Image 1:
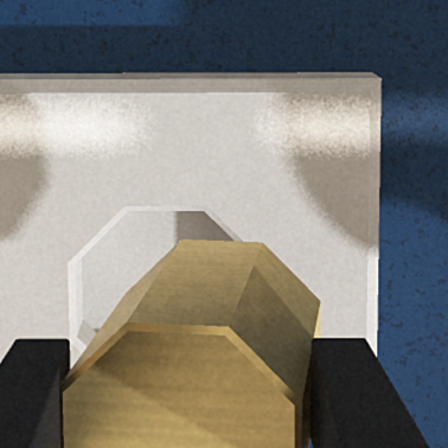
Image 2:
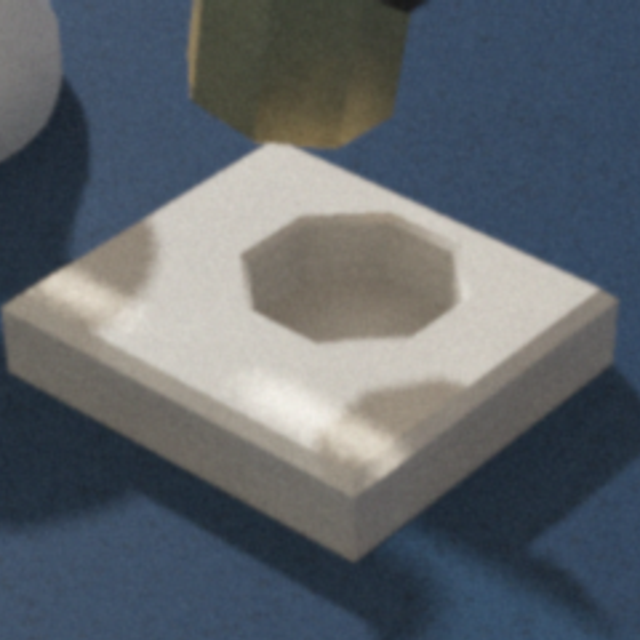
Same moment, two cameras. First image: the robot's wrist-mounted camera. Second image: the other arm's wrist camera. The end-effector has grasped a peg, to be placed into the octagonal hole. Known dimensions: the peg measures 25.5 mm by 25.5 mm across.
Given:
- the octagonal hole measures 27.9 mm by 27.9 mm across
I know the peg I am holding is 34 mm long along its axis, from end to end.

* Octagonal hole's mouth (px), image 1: [166, 302]
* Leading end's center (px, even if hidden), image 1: [223, 333]
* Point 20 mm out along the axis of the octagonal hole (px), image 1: [162, 342]
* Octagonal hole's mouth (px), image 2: [354, 275]
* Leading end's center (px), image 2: [289, 88]
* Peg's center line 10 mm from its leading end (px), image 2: [299, 19]
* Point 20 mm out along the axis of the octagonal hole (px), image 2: [354, 143]
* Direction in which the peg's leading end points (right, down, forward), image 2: [-0.15, 0.64, 0.75]
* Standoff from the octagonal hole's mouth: 26.1 mm
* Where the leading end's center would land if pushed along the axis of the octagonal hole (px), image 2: [292, 262]
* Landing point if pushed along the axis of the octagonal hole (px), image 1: [220, 281]
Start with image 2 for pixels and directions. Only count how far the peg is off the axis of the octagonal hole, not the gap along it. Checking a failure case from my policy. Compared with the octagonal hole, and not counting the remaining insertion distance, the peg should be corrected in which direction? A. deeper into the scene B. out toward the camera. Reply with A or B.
B
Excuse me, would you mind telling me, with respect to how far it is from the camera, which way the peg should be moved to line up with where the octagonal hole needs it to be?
Nearer the camera
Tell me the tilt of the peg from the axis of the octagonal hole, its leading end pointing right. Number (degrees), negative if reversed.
-8
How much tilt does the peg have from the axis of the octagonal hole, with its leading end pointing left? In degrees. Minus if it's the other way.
8
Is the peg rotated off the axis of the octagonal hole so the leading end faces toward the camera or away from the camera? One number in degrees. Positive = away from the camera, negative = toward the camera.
4
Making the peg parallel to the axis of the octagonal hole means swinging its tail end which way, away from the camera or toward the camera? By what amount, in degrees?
4° away
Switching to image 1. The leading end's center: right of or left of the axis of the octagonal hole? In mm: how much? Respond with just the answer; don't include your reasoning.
8.1 mm right
